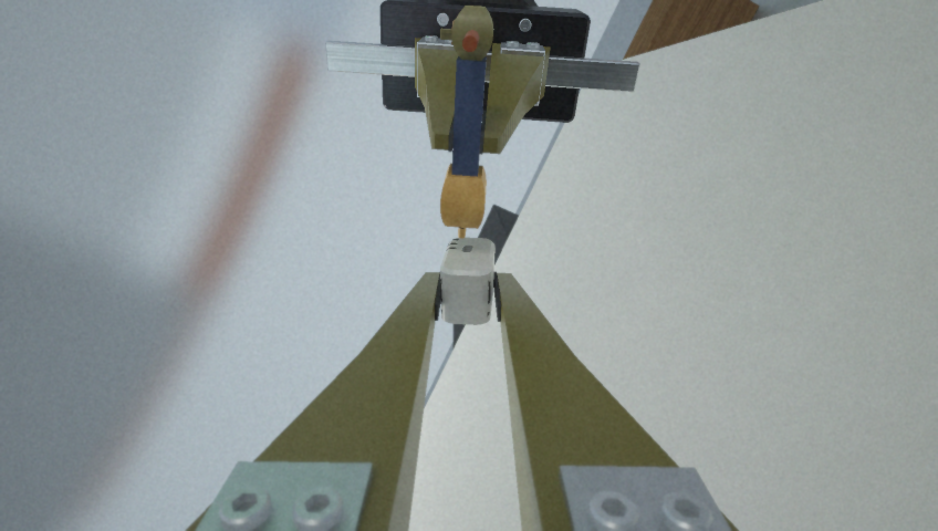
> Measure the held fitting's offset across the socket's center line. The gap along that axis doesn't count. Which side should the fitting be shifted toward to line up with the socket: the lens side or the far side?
the far side
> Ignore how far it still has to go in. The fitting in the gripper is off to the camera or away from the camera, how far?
To the camera, 3.2 mm.
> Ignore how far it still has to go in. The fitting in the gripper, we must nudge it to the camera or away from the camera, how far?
Away from the camera, 3.2 mm.
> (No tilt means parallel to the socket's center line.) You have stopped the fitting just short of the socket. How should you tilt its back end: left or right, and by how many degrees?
Left, 3°
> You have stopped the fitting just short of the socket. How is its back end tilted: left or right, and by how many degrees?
Right, 3°
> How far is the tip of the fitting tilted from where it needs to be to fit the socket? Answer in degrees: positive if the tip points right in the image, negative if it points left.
-3°
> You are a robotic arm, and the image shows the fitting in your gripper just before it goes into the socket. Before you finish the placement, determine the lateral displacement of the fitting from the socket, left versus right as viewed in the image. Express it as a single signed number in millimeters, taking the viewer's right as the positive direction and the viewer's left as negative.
-1.6 mm
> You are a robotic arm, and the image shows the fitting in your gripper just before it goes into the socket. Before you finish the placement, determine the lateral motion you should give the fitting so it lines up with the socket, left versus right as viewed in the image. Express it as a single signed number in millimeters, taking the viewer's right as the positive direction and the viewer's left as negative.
+1.6 mm
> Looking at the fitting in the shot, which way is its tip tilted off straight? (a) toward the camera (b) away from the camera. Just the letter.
b
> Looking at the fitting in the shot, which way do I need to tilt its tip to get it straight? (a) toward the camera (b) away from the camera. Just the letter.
a
